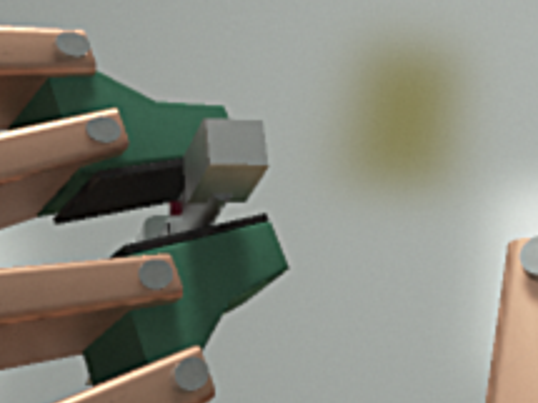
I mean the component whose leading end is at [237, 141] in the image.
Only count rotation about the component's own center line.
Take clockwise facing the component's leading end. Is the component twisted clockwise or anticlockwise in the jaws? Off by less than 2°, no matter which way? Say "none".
clockwise
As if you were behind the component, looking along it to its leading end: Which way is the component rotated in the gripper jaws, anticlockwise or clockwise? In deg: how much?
16° anticlockwise
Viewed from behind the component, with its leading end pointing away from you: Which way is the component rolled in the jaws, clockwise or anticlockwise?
anticlockwise
